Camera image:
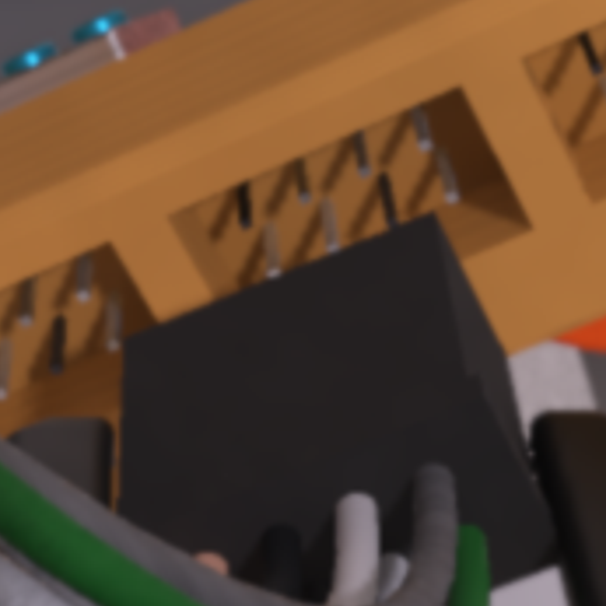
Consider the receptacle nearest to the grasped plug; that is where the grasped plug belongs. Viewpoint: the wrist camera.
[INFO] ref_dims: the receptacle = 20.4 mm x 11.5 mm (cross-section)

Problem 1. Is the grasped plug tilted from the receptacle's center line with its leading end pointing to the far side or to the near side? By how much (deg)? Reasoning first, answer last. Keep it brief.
Leading end at (315, 342)
10 mm back along its center line: (325, 445)
If it were straight, that would be at (326, 443)
The difference has a component of 2.3 px to the far side
At about 15.16 px/mm, that's 2.3 / 15.16 = 0.2 mm
Its rear end leans asin(0.2 / 10) = 1° that way, so its leading end points to the near side
So: Near side, 1°
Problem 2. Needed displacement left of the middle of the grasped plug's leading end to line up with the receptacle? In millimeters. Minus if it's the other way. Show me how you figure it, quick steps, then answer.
Leading end at (315, 342), receptacle at (350, 222)
Gap along the axis ≈ 11.4 mm
Pushed straight in, it lands at (304, 243)
Its miss has a component of 48.2 px left
Scale that way ≈ 15.77 px/mm
Offset = 48.2 / 15.77 = 3.1 mm
So: -3.1
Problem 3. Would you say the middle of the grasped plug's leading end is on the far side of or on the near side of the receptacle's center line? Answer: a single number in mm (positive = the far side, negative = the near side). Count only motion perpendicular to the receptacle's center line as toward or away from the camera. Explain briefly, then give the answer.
Leading end at (315, 342), receptacle at (350, 222)
Gap along the axis ≈ 11.4 mm
Pushed straight in, it lands at (304, 243)
Its miss has a component of 15.1 px to the far side
Scale that way ≈ 13.69 px/mm
Offset = 15.1 / 13.69 = 1.1 mm
So: 1.1
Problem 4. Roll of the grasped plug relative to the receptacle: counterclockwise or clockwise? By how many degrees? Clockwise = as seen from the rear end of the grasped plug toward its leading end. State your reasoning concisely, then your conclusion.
Across its leading end, its midline runs from (164, 404) to (470, 280)
Matched to the receptacle, that would run from (165, 406) to (469, 278)
So it's rolled about 1° clockwise
So: Clockwise, 1°
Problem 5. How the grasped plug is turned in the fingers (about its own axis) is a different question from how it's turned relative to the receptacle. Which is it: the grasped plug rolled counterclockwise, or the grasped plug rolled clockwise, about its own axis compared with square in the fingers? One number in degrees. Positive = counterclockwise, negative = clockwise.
25
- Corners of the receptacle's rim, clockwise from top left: (165, 216), (461, 84), (534, 229), (245, 353)
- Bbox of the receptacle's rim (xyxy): [165, 84, 534, 353]
